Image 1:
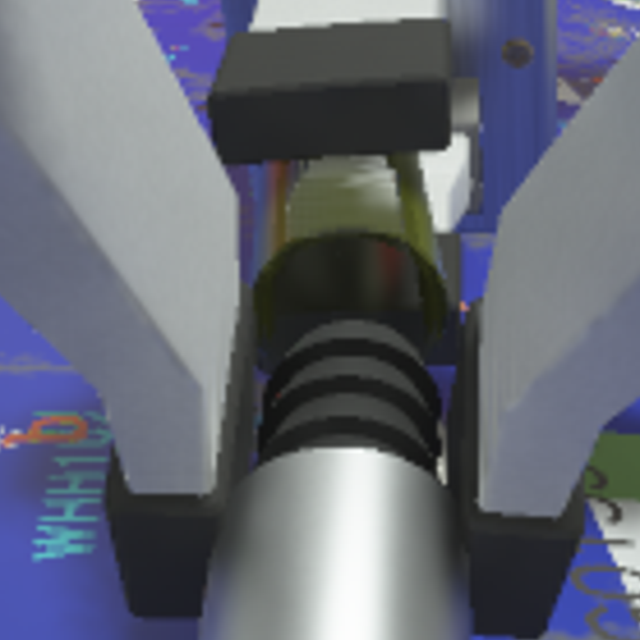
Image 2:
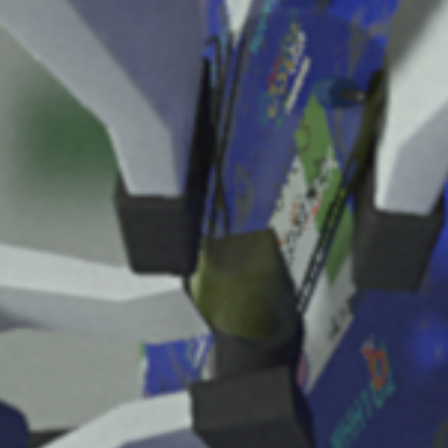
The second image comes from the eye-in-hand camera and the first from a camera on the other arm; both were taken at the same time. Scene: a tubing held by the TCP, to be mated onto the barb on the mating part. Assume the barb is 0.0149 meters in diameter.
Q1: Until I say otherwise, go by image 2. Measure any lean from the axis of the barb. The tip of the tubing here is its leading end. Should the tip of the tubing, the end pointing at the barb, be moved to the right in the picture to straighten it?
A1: Yes

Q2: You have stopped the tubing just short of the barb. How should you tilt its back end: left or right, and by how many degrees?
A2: Left, 6°

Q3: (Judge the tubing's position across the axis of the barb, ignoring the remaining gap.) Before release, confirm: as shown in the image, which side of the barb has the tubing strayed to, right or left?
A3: Left

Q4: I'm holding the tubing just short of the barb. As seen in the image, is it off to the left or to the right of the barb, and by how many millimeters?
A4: To the left, 1.9 mm

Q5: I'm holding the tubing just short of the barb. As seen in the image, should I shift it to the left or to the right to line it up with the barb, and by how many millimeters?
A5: To the right, 1.9 mm

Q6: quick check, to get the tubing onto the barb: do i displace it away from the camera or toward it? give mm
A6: toward the camera, 0.6 mm

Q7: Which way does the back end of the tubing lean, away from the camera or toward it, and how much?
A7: Away from the camera, 5 degrees.
